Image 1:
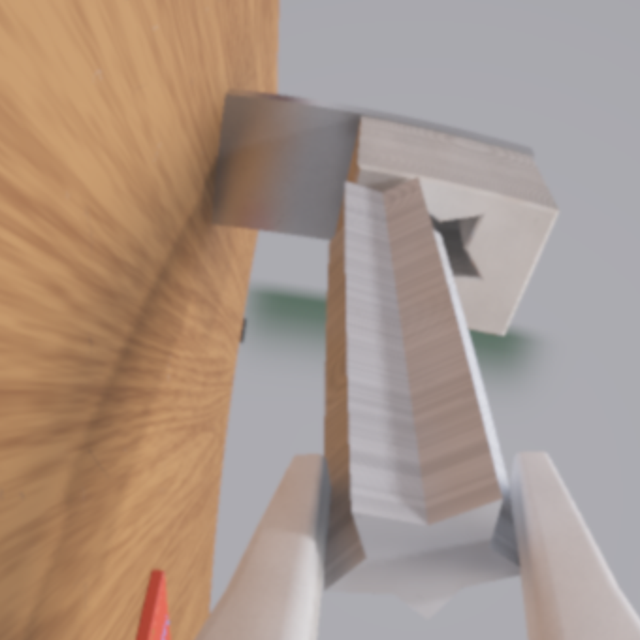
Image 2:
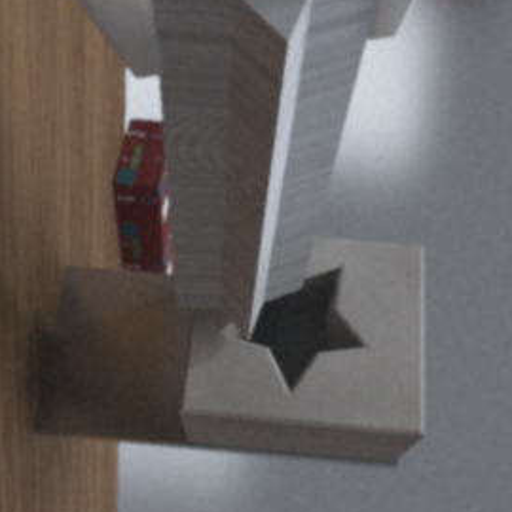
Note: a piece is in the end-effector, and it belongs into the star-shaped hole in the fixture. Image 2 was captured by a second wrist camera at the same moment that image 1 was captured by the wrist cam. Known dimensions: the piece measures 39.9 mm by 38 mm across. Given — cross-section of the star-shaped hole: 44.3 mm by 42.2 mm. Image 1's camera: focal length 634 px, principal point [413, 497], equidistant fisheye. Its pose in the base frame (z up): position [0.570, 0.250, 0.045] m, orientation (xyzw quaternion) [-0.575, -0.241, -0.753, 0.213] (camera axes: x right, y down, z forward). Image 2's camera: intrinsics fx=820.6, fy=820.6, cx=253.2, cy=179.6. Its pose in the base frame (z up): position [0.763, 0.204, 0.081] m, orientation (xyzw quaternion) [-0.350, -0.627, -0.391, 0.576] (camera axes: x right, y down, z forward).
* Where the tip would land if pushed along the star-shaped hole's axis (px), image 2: [236, 282]
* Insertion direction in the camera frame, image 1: [-0.04, -0.79, 0.61]
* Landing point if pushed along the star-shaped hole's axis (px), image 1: [383, 218]
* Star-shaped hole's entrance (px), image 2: [295, 317]
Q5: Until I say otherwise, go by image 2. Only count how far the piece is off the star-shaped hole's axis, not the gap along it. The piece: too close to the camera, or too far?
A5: Too far
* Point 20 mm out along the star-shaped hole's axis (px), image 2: [299, 297]
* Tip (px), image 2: [236, 278]
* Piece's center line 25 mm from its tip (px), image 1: [388, 254]
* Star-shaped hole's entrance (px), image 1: [429, 251]
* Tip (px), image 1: [383, 222]
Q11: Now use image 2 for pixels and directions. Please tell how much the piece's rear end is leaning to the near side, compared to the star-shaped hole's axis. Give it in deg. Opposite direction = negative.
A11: -3
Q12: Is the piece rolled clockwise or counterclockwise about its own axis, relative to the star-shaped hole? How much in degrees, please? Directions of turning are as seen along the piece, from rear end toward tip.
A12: 15° counterclockwise
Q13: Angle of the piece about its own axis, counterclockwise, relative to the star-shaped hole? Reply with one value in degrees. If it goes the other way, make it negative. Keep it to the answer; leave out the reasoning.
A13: 15
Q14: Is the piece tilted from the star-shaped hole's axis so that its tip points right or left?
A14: Left
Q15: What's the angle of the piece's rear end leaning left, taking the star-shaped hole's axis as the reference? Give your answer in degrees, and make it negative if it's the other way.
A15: -2
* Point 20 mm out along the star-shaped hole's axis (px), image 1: [433, 280]
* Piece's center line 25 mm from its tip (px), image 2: [239, 245]
